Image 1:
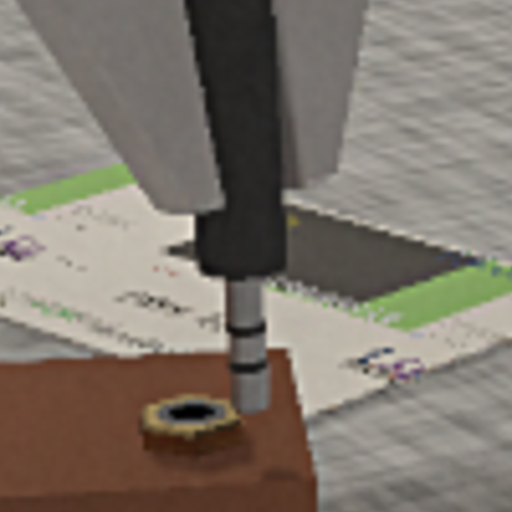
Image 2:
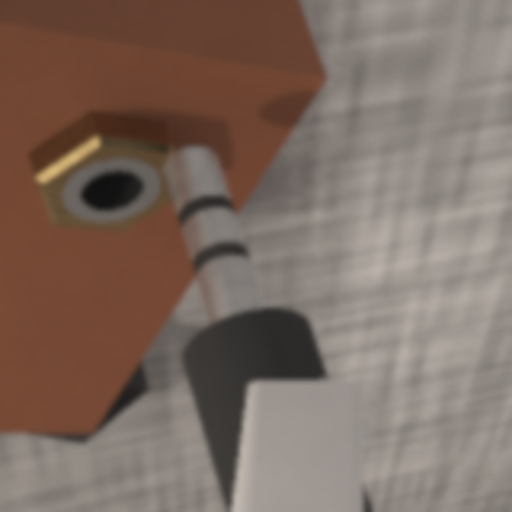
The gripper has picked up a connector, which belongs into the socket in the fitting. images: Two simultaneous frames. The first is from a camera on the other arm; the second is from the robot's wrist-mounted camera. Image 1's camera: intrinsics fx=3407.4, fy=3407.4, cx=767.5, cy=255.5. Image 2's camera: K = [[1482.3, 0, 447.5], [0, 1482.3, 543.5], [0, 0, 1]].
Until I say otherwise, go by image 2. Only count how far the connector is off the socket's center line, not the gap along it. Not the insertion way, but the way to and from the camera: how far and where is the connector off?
3 mm too close to the camera
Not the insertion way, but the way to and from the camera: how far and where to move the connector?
3 mm farther from the camera
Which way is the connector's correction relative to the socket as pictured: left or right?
Left
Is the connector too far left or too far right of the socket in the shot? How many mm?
Right, 5 mm
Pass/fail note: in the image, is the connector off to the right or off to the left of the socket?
Off to the right
